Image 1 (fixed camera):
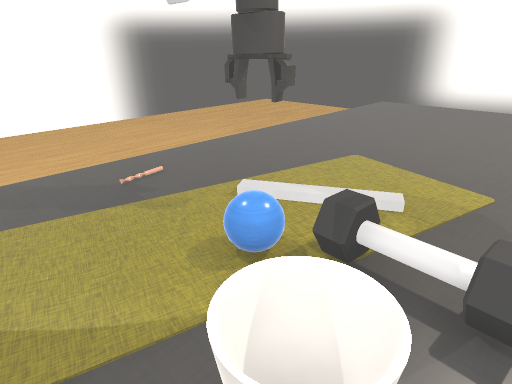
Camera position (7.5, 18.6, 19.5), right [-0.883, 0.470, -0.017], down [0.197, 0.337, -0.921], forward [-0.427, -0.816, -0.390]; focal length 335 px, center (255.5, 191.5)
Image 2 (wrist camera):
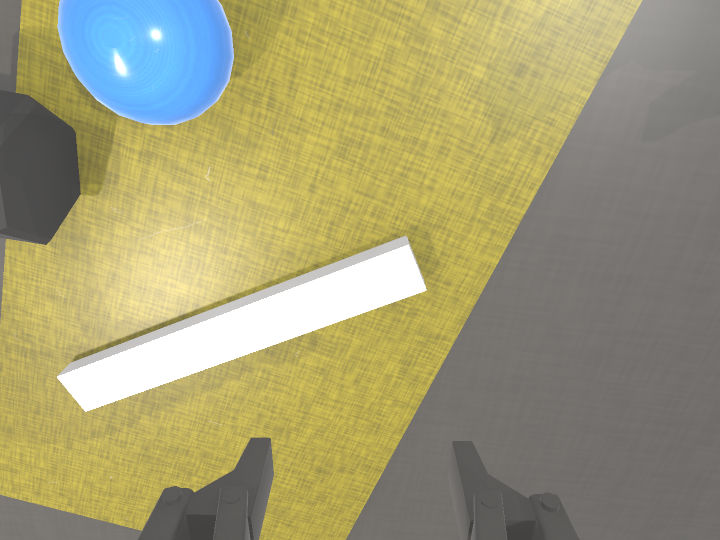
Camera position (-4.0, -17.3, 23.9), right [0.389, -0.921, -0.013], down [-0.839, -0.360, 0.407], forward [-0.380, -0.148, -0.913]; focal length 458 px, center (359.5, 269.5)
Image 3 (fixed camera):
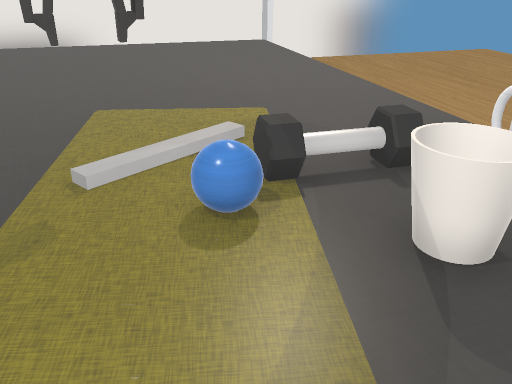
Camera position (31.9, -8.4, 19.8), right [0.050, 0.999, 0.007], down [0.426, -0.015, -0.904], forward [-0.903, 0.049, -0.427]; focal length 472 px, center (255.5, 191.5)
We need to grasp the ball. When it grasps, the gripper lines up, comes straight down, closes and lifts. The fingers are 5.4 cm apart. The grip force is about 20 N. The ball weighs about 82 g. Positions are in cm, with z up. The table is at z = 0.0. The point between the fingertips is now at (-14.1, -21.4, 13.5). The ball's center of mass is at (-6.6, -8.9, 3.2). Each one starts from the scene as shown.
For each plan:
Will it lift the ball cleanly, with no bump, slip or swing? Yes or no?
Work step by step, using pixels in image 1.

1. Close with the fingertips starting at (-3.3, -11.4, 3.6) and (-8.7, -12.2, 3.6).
Open fingertips: (215, 215) and (256, 201)
Their height above the table: 3.6 cm
Way in: clear.
The fingers overlap it by 1.9 cm from their tips.
They meet a corner or a slope.
That's too steep for friction to hold.
Answer: No

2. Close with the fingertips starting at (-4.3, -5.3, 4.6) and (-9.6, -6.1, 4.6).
Open fingertips: (249, 228) and (293, 212)
Their height above the table: 4.6 cm
Way in: clear.
The fingers overlap it by 0.6 cm from their tips.
They meet a corner or a slope.
That's too steep for friction to hold.
Answer: No
